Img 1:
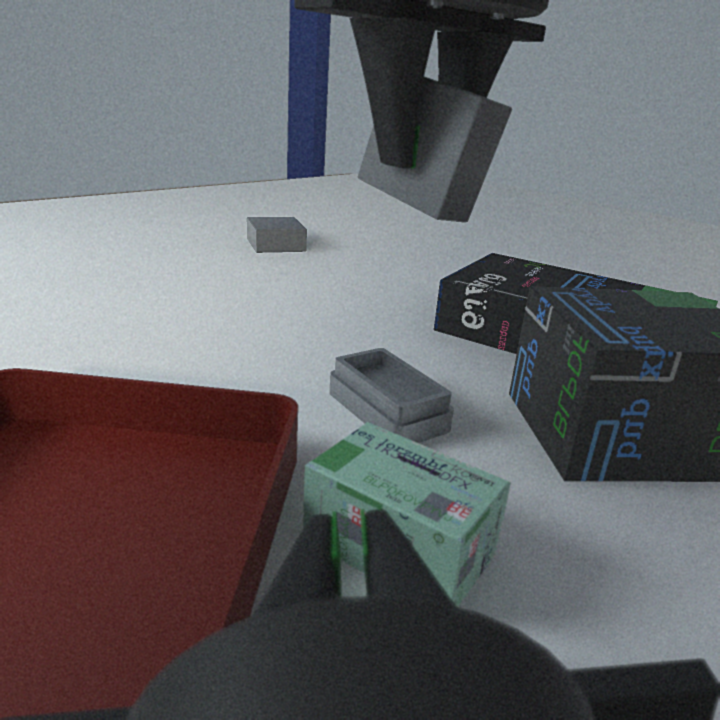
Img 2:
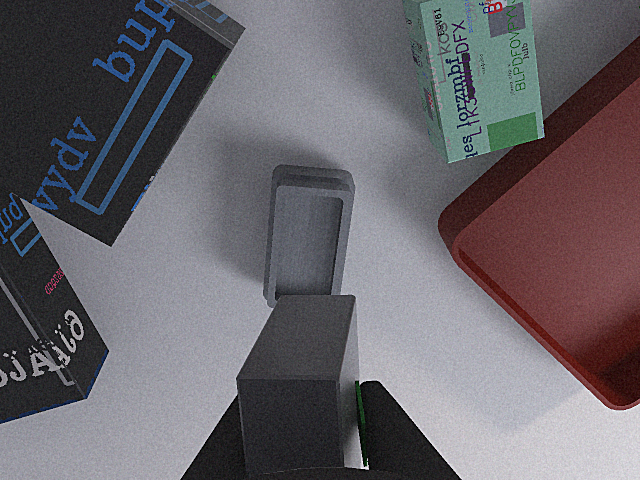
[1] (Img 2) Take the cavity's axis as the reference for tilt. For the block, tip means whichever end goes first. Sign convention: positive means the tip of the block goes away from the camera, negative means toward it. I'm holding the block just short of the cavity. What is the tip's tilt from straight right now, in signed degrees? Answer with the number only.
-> 10
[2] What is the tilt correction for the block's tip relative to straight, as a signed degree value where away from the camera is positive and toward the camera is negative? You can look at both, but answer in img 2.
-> -10°
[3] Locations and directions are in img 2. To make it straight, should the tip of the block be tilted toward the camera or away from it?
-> The tip should be tilted 10° toward the camera.
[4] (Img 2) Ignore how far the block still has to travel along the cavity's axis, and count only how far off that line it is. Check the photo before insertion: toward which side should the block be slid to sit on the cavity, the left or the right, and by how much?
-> The left, 2 mm
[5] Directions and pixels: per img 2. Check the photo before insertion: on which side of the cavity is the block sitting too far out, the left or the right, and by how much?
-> The right, 2 mm
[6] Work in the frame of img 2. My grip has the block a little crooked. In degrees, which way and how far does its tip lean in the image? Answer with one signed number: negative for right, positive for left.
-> -10°
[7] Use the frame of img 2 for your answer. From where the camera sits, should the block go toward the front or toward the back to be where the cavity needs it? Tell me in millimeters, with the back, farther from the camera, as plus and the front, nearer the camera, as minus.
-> +3 mm
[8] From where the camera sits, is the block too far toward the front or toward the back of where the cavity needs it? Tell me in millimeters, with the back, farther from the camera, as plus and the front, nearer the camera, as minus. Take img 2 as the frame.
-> -3 mm
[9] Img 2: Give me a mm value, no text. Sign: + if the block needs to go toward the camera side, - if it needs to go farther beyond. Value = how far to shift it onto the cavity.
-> -3
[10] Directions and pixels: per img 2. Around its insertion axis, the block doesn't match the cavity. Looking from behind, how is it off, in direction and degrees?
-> Counter-clockwise by 10°
